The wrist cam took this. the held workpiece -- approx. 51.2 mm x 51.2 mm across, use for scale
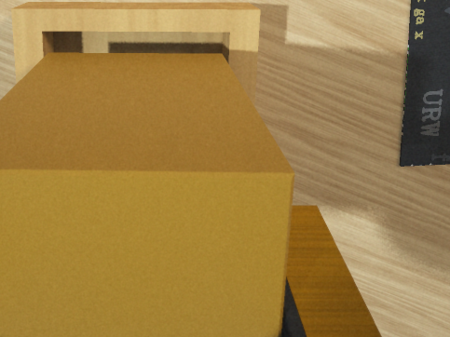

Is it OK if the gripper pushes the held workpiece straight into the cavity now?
Yes. It's lined up and straight, so guide it straight in.
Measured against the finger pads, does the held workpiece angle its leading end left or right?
right
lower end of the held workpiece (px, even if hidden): (135, 133)
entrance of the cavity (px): (135, 120)
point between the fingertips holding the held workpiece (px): (123, 222)
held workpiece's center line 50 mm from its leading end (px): (124, 226)
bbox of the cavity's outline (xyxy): [42, 31, 230, 202]
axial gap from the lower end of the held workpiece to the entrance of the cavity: 7.1 mm
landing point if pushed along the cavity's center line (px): (136, 125)
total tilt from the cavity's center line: 0°
